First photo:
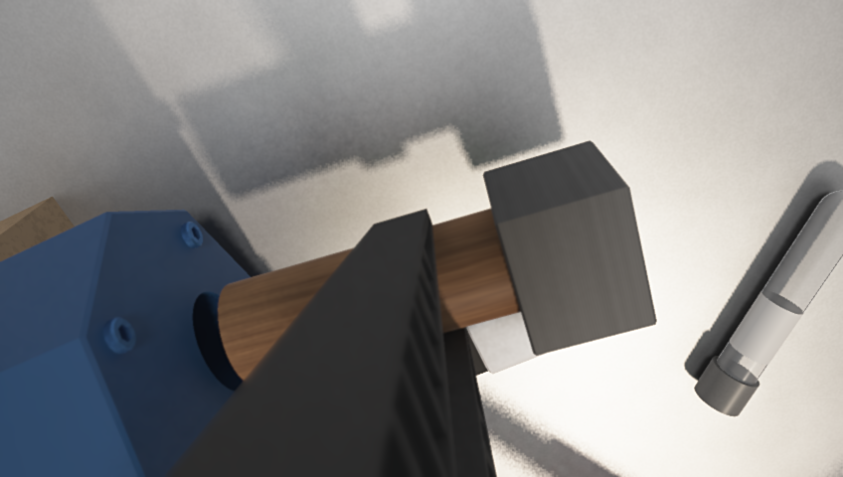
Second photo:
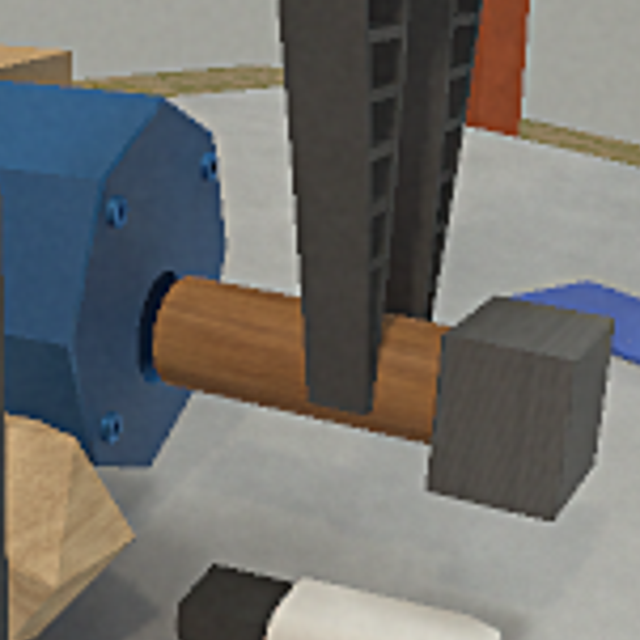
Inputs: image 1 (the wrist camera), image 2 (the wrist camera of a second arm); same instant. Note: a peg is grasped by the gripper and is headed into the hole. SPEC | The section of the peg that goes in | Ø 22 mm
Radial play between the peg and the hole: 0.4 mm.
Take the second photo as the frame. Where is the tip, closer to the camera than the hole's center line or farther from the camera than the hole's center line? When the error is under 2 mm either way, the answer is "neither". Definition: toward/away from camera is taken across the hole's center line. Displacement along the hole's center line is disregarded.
neither

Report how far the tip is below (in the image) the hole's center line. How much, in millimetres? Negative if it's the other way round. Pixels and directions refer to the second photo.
0.0

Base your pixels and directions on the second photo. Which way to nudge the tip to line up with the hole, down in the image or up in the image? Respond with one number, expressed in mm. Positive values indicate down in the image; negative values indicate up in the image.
0.0

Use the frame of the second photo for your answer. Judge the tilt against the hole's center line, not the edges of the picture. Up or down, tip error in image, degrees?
Up 2°

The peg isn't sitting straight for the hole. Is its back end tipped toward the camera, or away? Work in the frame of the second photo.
Toward
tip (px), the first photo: (243, 333)
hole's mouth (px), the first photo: (224, 340)
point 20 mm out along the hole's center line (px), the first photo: (306, 306)
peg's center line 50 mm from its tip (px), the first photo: (467, 270)
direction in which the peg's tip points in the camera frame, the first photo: [-0.95, 0.27, 0.12]
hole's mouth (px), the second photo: (160, 327)
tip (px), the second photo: (181, 330)
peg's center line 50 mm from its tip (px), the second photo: (417, 380)
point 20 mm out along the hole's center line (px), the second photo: (255, 343)
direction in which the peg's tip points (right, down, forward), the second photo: [-0.81, -0.20, 0.55]
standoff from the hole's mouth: 4.5 mm
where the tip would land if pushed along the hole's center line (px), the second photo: (160, 327)
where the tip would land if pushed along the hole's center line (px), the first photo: (224, 340)
